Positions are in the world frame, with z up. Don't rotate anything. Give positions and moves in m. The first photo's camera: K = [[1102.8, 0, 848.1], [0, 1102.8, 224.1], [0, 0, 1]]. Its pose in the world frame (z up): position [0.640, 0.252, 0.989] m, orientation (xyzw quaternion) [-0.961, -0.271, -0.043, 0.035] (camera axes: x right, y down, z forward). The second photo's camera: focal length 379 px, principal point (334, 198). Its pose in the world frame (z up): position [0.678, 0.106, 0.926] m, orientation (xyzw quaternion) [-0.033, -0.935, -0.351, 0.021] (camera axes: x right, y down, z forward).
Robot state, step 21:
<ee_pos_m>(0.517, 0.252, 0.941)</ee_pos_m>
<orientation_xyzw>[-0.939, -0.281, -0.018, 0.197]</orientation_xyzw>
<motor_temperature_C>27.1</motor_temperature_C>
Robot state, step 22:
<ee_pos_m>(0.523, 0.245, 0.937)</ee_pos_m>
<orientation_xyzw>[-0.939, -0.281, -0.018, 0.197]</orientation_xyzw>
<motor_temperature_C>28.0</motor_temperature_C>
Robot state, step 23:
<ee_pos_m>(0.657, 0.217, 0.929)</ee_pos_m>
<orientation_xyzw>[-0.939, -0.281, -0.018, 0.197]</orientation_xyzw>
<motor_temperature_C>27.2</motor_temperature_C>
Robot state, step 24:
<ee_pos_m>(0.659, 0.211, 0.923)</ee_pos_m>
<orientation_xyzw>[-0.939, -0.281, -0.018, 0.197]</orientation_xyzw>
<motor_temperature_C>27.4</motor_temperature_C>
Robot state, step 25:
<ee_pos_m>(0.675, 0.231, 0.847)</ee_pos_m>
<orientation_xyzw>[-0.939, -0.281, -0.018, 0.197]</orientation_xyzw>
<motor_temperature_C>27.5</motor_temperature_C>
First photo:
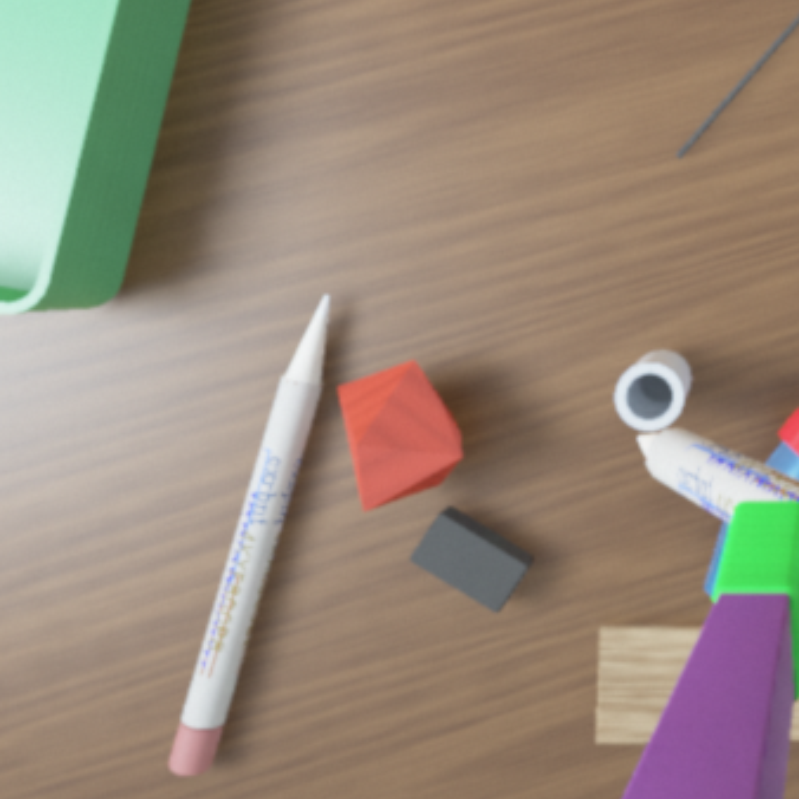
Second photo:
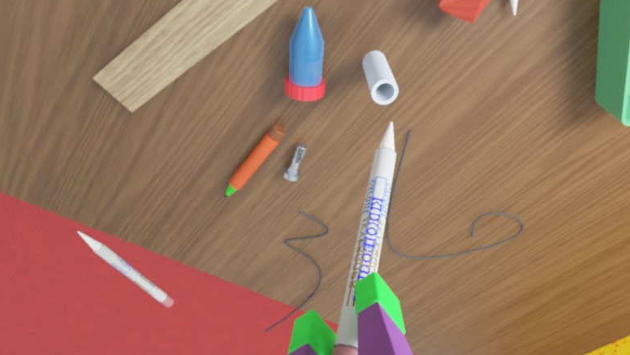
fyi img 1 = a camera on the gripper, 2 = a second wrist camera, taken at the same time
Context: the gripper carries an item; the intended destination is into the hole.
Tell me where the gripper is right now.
(0.675, 0.231, 0.847)
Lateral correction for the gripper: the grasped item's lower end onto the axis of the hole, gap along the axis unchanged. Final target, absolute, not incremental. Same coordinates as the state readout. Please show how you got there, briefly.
Now at (0.675, 0.231, 0.847)
Move by (-0.003, 0.003, 0.000)
x: 0.675 - 0.003 = 0.672
y: 0.231 + 0.003 = 0.234
z: 0.847 + 0.000 = 0.847
Final answer: (0.672, 0.234, 0.847)
